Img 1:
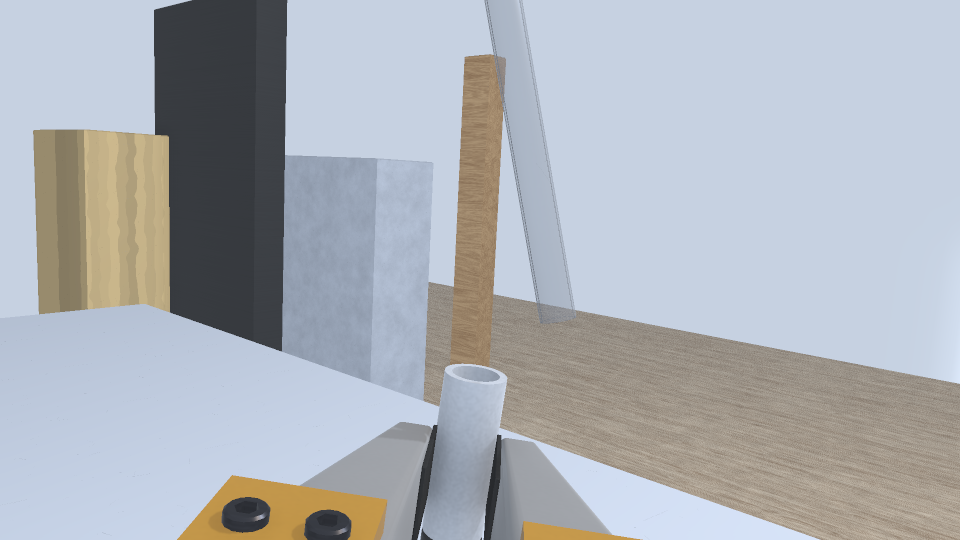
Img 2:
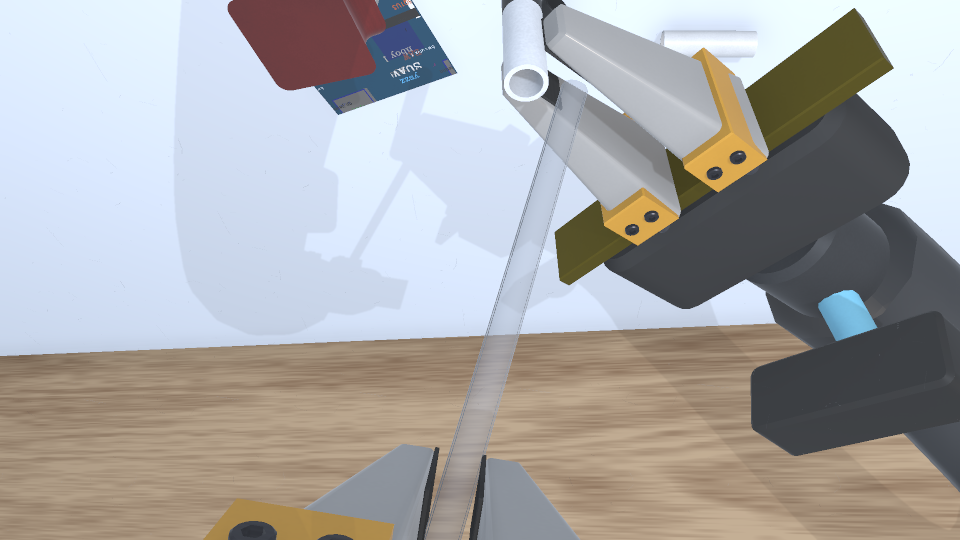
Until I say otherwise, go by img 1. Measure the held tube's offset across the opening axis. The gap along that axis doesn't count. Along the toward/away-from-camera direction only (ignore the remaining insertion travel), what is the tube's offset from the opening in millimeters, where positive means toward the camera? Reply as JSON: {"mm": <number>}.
{"mm": 3}

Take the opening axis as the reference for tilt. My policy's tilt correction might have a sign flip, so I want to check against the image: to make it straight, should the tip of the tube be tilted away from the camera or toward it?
The tip should be tilted away from the camera.

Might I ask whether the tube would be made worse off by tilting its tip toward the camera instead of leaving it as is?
Yes

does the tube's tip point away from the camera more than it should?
no

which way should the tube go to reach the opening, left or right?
left

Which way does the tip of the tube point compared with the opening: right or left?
Right

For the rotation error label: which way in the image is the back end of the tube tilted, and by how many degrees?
Left, 19°
